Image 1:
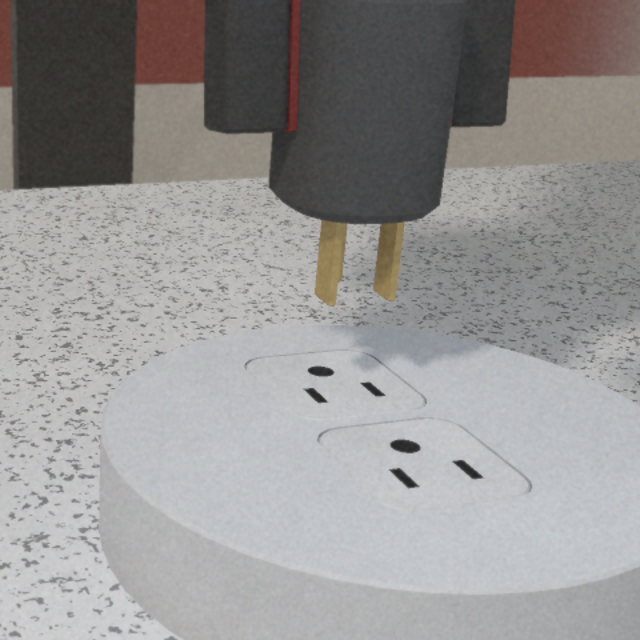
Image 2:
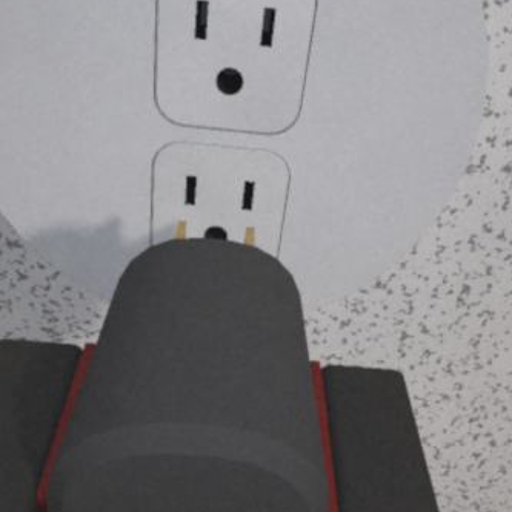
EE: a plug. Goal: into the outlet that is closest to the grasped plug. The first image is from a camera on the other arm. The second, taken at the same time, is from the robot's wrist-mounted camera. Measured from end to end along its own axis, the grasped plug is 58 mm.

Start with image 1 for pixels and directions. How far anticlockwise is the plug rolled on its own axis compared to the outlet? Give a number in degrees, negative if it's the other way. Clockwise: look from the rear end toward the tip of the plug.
0

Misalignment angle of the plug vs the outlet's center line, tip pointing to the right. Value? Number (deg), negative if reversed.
0
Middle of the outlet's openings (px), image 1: (333, 382)
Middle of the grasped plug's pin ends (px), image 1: (342, 290)
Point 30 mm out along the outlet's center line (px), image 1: (348, 240)
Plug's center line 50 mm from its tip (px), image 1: (370, 26)
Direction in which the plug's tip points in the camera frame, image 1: [-0.04, 0.91, 0.41]
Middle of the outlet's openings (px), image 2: (217, 213)
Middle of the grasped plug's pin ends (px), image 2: (213, 260)
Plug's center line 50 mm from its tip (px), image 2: (191, 481)
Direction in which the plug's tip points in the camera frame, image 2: [0.00, -0.49, 0.87]
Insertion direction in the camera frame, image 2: [0.00, -0.49, 0.87]
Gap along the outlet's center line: 19.7 mm
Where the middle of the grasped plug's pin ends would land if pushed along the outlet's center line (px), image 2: (217, 214)
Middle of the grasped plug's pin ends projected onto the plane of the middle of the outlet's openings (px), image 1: (333, 382)
